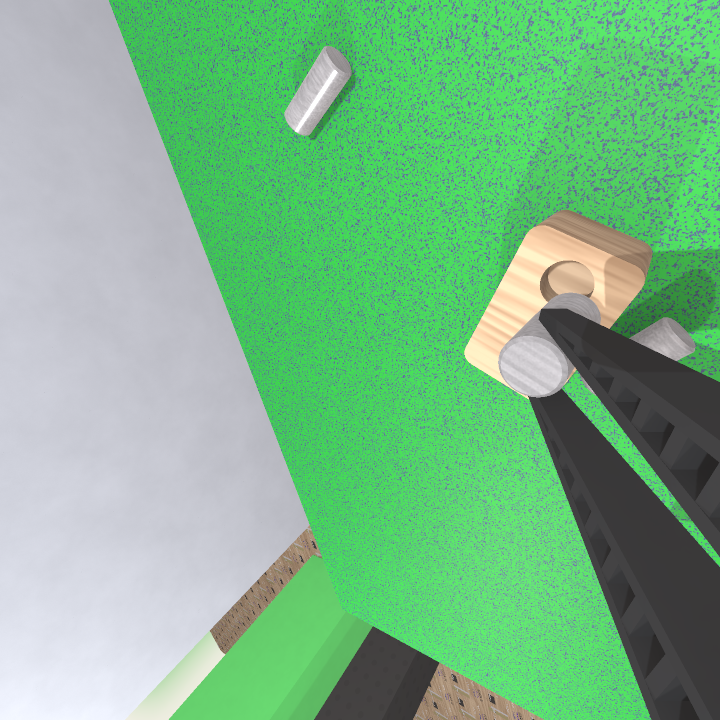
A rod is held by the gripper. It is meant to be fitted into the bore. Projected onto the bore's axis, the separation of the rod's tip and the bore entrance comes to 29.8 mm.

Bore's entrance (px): [566, 285]
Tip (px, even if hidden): [571, 317]
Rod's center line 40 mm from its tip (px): [537, 359]
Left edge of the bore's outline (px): [540, 280]
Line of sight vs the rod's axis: 22°
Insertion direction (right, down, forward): [0.58, -0.41, 0.70]
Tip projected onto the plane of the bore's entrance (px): [585, 294]
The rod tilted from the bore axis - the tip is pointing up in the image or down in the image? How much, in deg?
0°
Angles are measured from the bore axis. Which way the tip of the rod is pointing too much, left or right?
It points too much to the right.
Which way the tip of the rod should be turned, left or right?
It should be turned to the left.
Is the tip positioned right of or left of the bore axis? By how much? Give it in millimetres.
Right, 8 mm
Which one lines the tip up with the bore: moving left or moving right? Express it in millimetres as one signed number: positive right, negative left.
-8
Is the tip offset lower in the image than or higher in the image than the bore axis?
Lower
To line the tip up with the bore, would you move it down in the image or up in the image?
Up
